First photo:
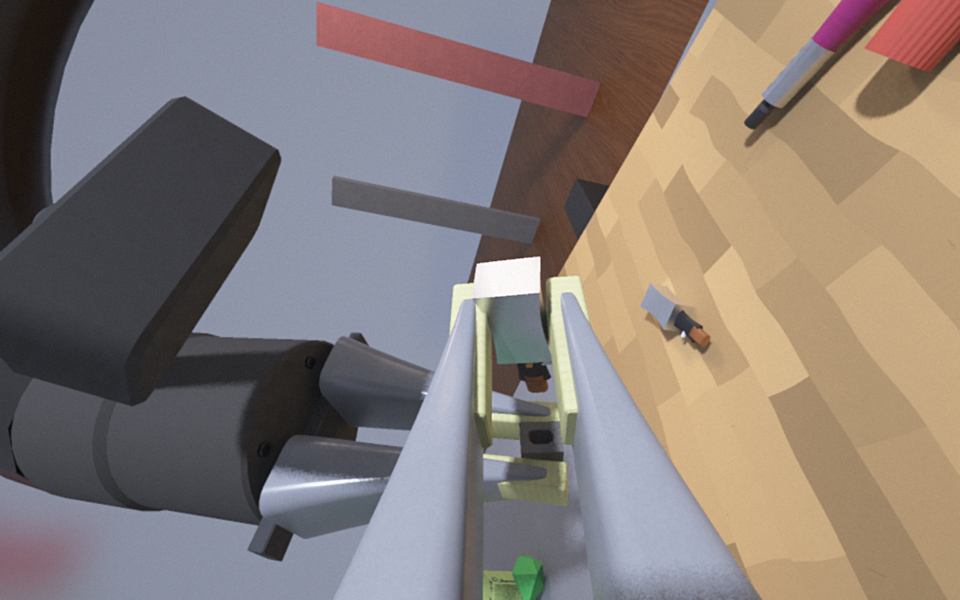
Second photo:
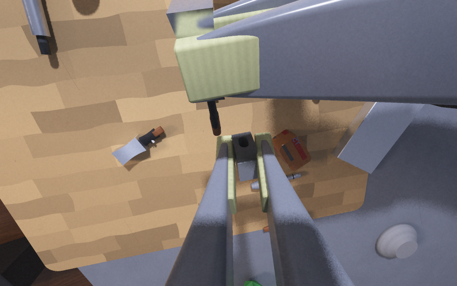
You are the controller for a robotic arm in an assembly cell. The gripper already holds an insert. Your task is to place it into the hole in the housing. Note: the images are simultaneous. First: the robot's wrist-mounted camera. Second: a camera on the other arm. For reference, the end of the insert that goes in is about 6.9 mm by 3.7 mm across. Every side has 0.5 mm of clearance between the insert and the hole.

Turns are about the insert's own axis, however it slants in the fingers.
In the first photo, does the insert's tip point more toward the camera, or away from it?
Away

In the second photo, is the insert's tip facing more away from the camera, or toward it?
Away
